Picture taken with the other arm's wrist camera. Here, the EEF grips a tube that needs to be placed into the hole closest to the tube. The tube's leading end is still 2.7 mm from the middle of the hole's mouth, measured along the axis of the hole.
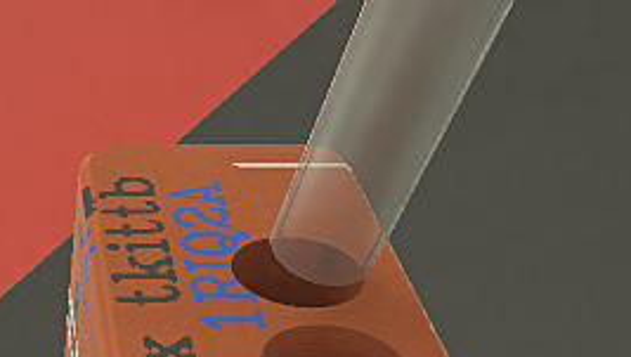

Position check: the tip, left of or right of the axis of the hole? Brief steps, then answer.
Tip at (321, 248), hole at (297, 270)
Gap along the axis ≈ 2.7 mm
Pushed straight in, it lands at (314, 277)
Its miss has a component of 17.9 px right
Scale that way ≈ 11.85 px/mm
Offset = 17.9 / 11.85 = 1.5 mm
Answer: right
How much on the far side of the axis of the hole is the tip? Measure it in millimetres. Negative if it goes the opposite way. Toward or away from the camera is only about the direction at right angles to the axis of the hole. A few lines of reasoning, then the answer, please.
Tip at (321, 248), hole at (297, 270)
Gap along the axis ≈ 2.7 mm
Pushed straight in, it lands at (314, 277)
Its miss has a component of 3.1 px toward the camera
Scale that way ≈ 6.06 px/mm
Offset = 3.1 / 6.06 = 0.5 mm
Answer: -0.5
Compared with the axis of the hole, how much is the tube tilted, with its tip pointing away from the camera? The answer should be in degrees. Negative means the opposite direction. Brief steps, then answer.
If it were straight, the tube would be seen about 61° from end-on
It's seen about 53° from end-on
Its tail end leans 61 - 53 = 8° toward the camera, so its tip points away from the camera
Answer: 8
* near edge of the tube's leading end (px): (312, 282)
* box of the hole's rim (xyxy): [231, 237, 364, 307]
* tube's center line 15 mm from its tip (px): (398, 85)
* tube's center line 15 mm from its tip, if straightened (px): (371, 65)
